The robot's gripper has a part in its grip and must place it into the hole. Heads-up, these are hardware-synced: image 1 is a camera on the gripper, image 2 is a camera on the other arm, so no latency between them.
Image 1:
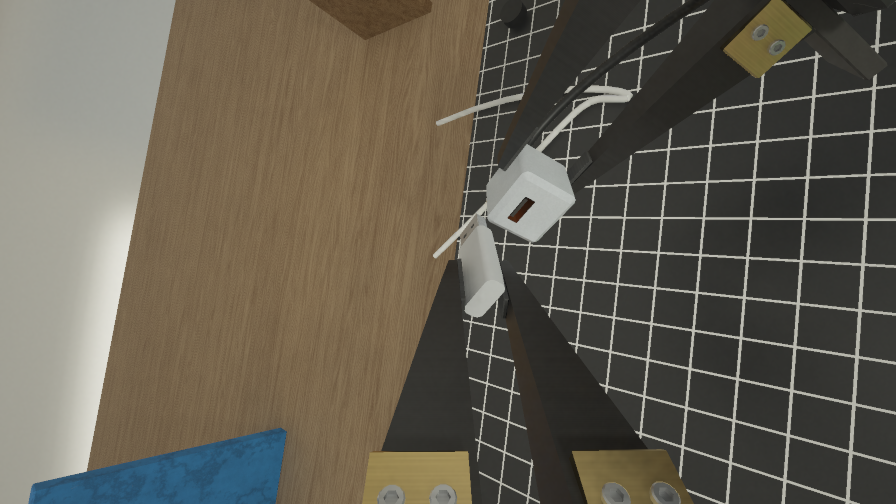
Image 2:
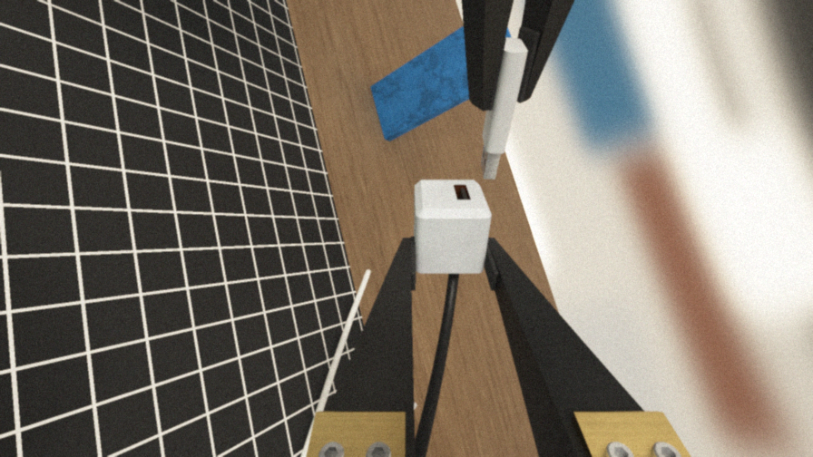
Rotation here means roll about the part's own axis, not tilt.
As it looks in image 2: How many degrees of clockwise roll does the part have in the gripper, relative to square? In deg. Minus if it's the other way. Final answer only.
31
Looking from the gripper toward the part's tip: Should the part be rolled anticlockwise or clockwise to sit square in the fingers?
Anticlockwise
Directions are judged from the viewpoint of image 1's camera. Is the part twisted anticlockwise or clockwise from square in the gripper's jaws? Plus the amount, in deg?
31 degrees clockwise
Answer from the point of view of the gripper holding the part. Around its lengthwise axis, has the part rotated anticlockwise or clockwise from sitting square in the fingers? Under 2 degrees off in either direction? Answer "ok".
Clockwise
